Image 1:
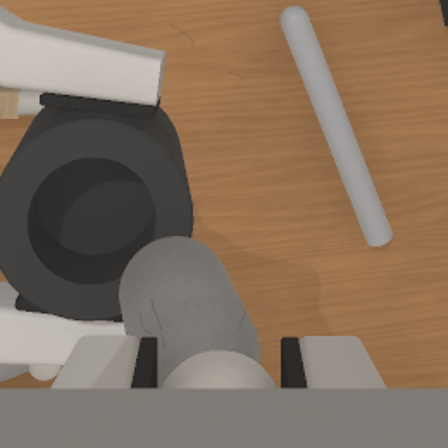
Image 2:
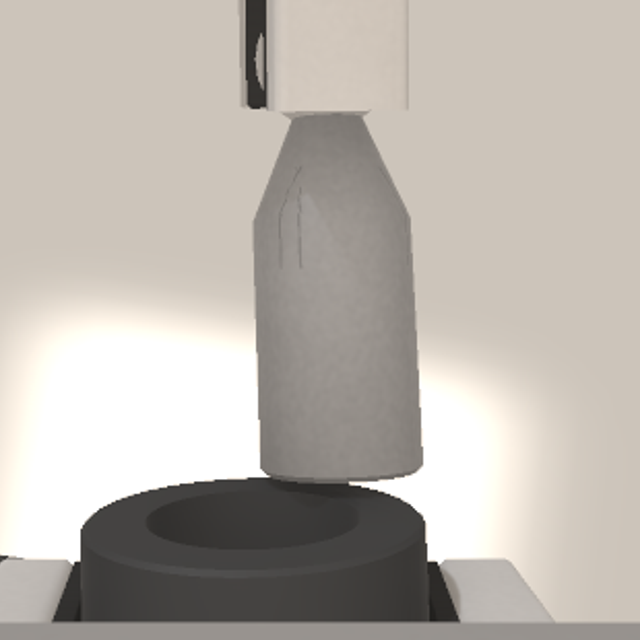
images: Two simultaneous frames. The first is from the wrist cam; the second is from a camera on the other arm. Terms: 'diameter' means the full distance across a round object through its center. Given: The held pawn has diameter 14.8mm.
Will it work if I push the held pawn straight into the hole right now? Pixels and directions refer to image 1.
No. Swing the held pawn's rear end 4.8° left, pivoting on its leading end. Move the held pawn 11.1 mm left and 9.2 mm towards the camera. Then push it straight in.
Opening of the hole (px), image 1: [92, 221]
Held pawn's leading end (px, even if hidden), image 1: [173, 289]
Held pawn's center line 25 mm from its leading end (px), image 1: [199, 366]
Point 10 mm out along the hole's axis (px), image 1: [88, 243]
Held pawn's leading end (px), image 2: [341, 471]
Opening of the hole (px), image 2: [253, 517]
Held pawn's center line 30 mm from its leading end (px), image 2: [327, 142]
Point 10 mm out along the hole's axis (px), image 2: [250, 391]
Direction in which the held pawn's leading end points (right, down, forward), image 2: [0.03, 0.98, -0.17]
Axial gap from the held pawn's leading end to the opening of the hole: 0.7 mm
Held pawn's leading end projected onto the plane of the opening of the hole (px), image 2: [341, 479]
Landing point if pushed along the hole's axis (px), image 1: [173, 287]

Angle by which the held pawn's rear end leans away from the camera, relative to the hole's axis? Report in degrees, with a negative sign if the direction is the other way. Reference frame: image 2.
+4.8

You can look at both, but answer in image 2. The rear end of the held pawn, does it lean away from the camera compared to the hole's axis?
Yes
